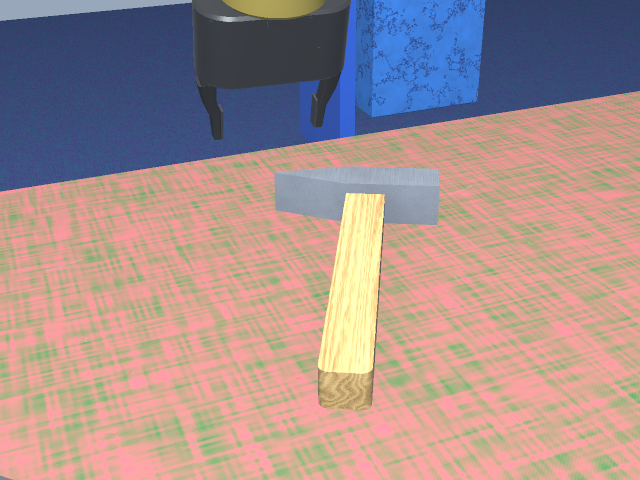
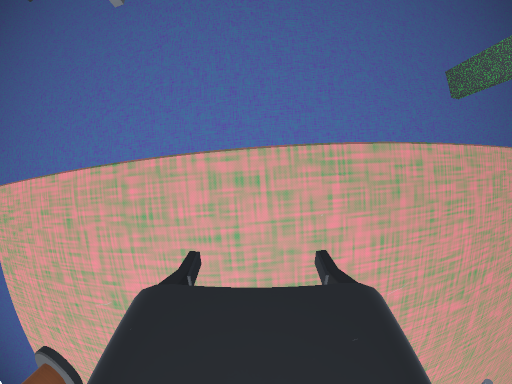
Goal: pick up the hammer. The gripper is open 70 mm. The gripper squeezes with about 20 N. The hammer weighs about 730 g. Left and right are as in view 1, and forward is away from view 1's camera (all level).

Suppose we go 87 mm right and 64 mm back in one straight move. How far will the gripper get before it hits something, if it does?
All the way
